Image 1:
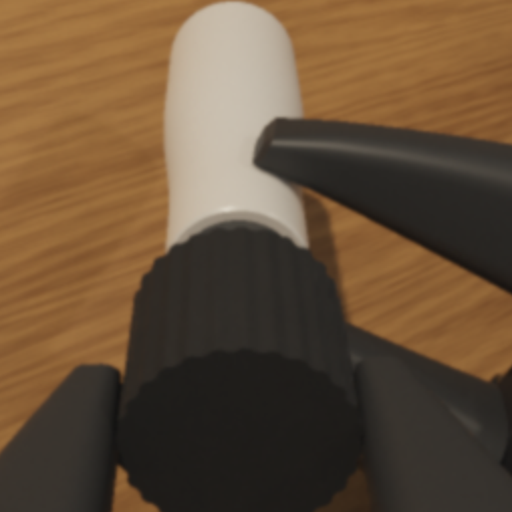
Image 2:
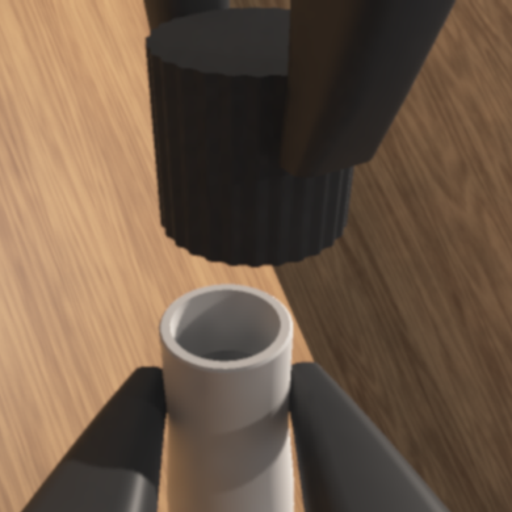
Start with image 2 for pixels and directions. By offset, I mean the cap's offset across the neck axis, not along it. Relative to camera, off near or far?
Far

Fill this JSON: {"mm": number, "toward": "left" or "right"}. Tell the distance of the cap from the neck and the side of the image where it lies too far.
{"mm": 4.4, "toward": "right"}

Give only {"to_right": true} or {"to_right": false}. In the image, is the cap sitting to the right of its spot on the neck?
{"to_right": true}
